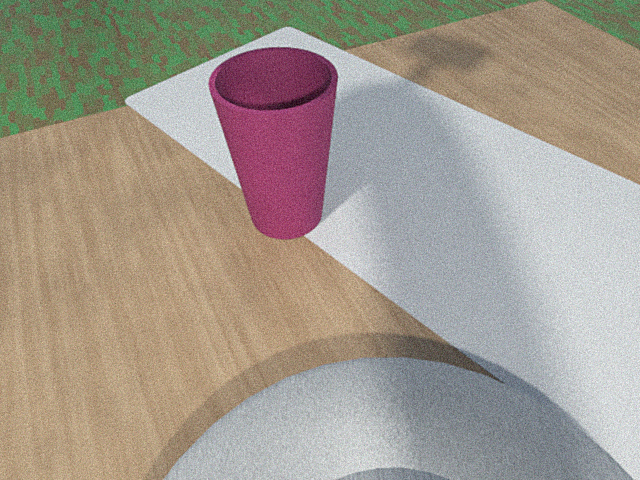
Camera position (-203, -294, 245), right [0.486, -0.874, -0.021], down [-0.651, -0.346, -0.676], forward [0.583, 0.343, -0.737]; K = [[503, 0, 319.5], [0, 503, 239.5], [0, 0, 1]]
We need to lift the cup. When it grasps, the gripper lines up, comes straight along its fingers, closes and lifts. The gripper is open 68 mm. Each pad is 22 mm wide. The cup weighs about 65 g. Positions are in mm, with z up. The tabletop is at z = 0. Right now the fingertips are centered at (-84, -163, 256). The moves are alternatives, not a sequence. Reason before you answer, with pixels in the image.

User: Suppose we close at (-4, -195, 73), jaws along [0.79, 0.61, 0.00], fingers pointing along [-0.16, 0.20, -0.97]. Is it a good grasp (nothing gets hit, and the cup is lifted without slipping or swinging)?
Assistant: Open fingertips: (333, 119) and (356, 195)
Their height above the table: 73 mm
Way in: a finger hits the cup at (337, 71).
Answer: No

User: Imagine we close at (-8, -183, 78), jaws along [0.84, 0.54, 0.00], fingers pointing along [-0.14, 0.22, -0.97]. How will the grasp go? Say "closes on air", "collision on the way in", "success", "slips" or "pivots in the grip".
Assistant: Open fingertips: (318, 109) and (326, 185)
Their height above the table: 78 mm
Way in: a finger hits the cup at (334, 68).
Answer: collision on the way in
